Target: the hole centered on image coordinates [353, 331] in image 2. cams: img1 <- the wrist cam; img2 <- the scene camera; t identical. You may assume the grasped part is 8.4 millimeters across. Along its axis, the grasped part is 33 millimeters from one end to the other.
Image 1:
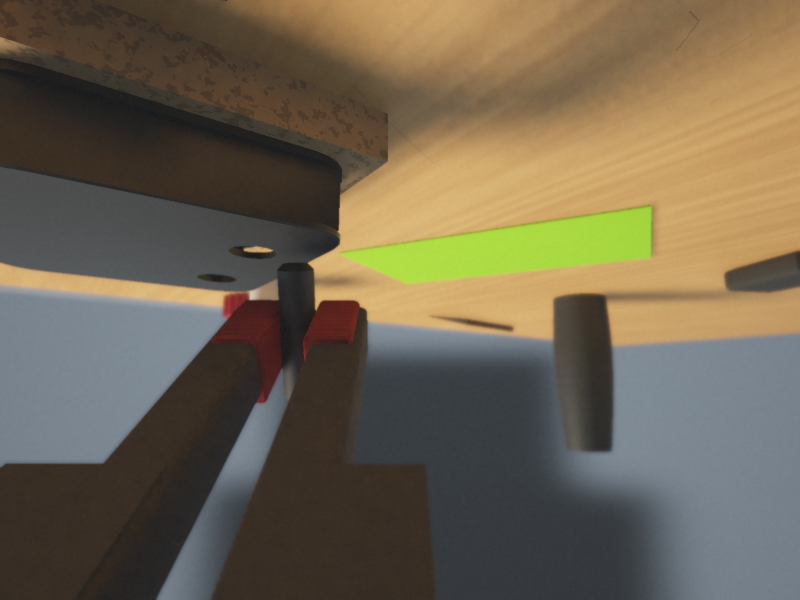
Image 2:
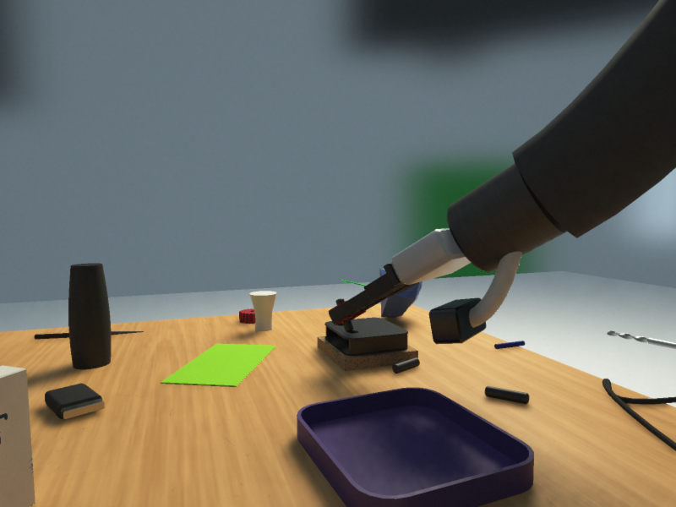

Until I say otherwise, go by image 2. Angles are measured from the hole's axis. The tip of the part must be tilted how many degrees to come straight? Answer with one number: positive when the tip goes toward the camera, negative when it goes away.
-12°
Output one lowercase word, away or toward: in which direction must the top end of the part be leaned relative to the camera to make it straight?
toward
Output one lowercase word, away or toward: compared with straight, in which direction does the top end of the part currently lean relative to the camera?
away
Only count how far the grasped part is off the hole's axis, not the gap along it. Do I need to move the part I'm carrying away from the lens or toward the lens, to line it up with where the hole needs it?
I need to move it away from the lens.
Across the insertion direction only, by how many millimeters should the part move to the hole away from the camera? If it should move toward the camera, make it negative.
+11 mm
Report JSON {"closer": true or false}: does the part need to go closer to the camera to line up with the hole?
{"closer": false}
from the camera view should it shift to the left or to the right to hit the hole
to the right
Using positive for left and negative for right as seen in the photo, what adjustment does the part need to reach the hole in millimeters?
-3 mm
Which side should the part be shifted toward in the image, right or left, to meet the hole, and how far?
Right, 3 mm
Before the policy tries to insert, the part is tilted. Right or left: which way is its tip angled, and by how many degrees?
Right, 18 degrees
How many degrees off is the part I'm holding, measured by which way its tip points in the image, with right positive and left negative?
18°
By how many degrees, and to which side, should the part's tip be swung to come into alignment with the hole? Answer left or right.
18 degrees, left
